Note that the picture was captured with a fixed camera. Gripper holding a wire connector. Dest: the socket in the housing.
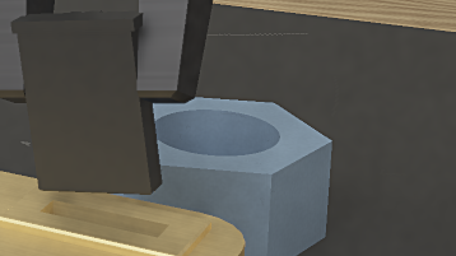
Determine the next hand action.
Swing the wire connector's top 9 degrees right and 4 degrees to the near side, pivoting on its bottom. Move the wire connector 1 mm right and 5 mm to the near side. Then guide it straight in.
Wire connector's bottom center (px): (100, 188)
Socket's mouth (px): (103, 218)
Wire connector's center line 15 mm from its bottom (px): (88, 102)
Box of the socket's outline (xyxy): [39, 200, 169, 237]
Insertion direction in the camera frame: [0.01, 0.97, 0.26]
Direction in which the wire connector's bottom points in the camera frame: [0.14, 0.98, 0.17]
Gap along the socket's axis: 3 mm
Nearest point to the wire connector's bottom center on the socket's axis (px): (104, 200)
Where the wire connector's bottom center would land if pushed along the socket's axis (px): (99, 205)
